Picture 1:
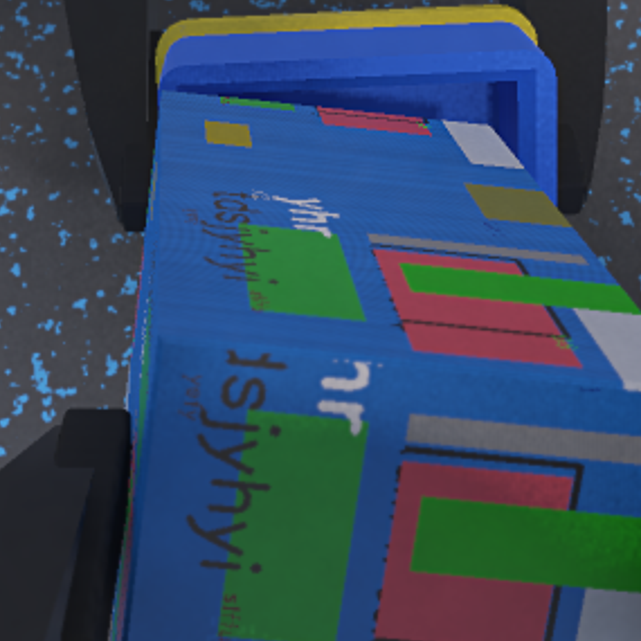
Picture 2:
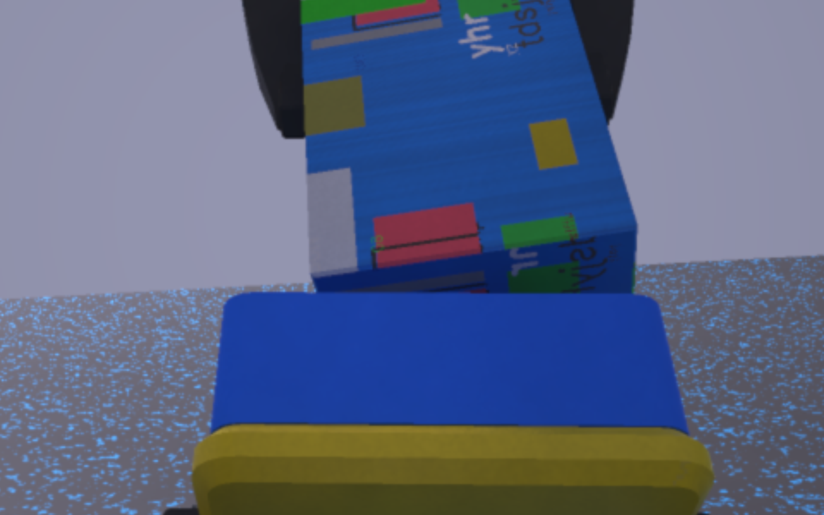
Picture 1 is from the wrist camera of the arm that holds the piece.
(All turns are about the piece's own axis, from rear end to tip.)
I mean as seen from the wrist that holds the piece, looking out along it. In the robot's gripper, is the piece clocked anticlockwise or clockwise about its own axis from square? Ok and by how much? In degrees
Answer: 7° clockwise

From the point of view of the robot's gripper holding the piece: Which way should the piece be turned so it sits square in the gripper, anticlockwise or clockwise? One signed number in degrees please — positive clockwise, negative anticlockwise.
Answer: -7

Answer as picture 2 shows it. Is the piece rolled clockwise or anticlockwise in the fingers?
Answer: Anticlockwise

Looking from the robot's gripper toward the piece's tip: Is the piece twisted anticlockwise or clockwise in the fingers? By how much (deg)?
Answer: 7° clockwise
